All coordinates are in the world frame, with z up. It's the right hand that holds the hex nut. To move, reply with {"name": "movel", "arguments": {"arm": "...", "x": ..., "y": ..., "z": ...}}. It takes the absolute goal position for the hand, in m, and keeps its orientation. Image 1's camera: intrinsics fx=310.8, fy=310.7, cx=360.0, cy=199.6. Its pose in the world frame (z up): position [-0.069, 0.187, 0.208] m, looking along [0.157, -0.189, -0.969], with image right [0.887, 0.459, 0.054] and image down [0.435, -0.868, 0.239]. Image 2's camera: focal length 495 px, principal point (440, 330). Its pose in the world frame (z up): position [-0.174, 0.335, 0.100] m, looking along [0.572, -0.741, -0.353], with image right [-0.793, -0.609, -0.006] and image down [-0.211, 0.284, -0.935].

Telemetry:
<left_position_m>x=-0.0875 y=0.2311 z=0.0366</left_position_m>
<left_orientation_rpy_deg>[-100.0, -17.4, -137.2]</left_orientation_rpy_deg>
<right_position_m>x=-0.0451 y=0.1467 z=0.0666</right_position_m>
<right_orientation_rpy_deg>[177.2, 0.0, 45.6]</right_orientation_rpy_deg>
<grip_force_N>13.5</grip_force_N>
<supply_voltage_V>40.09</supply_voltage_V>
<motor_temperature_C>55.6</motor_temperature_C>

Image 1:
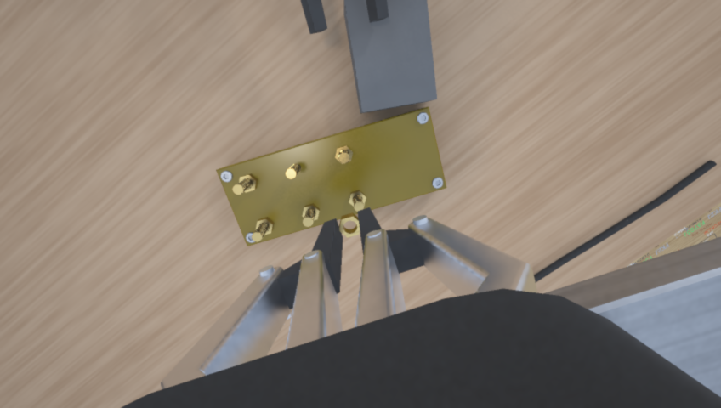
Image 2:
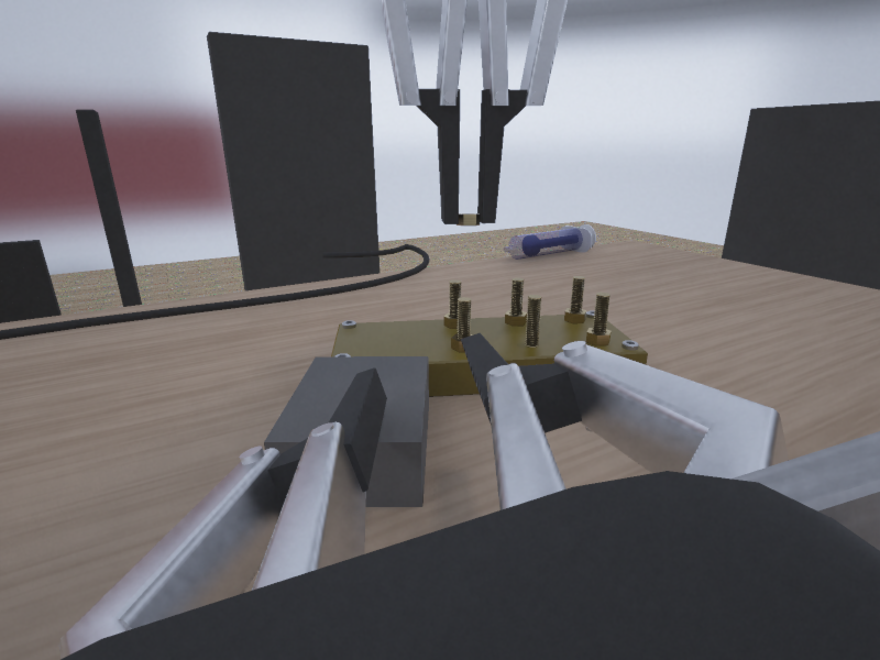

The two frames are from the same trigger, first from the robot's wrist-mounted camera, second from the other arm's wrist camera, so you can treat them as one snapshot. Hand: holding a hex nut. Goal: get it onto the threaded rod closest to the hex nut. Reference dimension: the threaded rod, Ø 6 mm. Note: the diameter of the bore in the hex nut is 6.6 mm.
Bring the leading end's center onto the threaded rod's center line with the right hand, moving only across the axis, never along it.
{"name": "movel", "arguments": {"arm": "right", "x": -0.0404, "y": 0.1499, "z": 0.0666}}
